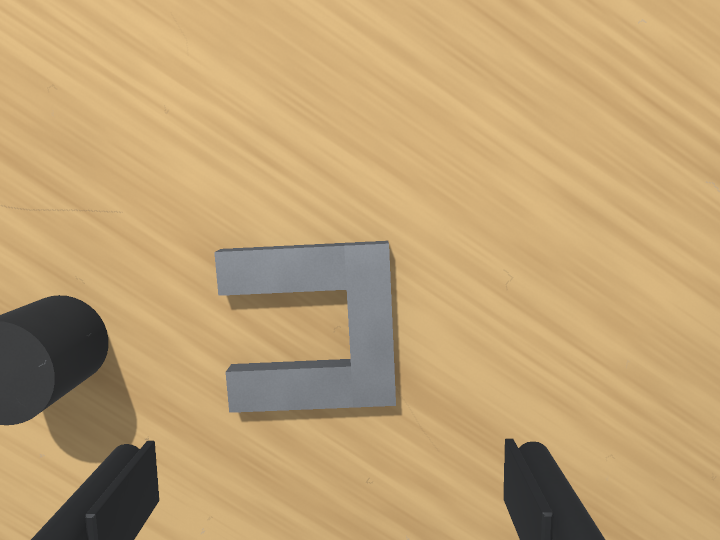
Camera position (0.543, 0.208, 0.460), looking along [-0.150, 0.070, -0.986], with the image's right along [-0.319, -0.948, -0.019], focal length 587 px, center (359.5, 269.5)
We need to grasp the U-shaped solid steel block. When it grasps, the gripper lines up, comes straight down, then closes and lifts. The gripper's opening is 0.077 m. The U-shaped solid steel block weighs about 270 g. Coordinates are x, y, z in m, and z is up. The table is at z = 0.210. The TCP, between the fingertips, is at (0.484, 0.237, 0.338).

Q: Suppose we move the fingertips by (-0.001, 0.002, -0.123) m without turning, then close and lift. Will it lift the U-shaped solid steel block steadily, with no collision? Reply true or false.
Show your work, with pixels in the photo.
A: Open fingertips: (256, 331) and (435, 330)
Their height above the table: 0.006 m
Way in: clear.
The fingers overlap it by 0.005 m from their tips.
Width at the pads: 0.018 m
Once gripped, the pads press on it head-on.
Weight: about 270 g
Center of mass: (319, 326), 0.022 m horizontally from the middle of where it's gripped
The pads can hold that.
Answer: true

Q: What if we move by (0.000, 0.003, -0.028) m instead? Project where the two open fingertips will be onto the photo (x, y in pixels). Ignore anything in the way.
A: (185, 421) and (470, 419)

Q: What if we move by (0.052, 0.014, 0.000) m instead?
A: (6, 273) and (368, 269)

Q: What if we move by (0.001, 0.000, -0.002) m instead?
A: (159, 463) and (501, 462)
